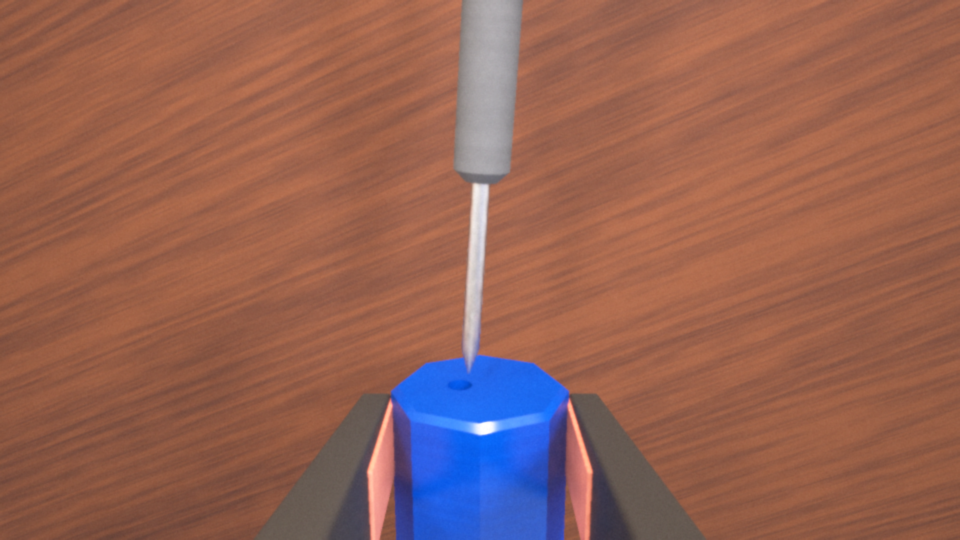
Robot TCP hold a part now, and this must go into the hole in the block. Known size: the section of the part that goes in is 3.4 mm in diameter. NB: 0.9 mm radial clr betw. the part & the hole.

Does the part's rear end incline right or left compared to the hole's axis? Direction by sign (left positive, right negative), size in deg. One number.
-4
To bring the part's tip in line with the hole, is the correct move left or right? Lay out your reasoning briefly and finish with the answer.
Tip at (468, 373), hole at (459, 385)
Gap along the axis ≈ 5.9 mm
Pushed straight in, it lands at (468, 401)
Its miss has a component of 8.9 px right
Scale that way ≈ 5.06 px/mm
Offset = 8.9 / 5.06 = 1.8 mm
So: left
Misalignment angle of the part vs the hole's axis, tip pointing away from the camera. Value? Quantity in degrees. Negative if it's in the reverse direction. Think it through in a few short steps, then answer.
If it were straight, the part would be seen about 67° from end-on
It's seen about 65° from end-on
Its rear end leans 67 - 65 = 2° closer to the camera, so its tip points farther from the camera
So: 2
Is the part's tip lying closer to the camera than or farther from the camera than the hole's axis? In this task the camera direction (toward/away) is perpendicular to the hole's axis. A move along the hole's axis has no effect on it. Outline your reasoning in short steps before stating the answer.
Tip at (468, 373), hole at (459, 385)
Gap along the axis ≈ 5.9 mm
Pushed straight in, it lands at (468, 401)
Its miss has a component of 16.6 px closer to the camera
Scale that way ≈ 2.15 px/mm
Offset = 16.6 / 2.15 = 7.7 mm
So: closer
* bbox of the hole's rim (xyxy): [447, 379, 472, 390]
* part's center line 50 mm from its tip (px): (485, 102)
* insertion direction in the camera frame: [0.00, 0.97, 0.25]
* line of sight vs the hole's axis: 66°
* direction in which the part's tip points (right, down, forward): [-0.06, 0.96, 0.29]
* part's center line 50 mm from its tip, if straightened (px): (467, 101)
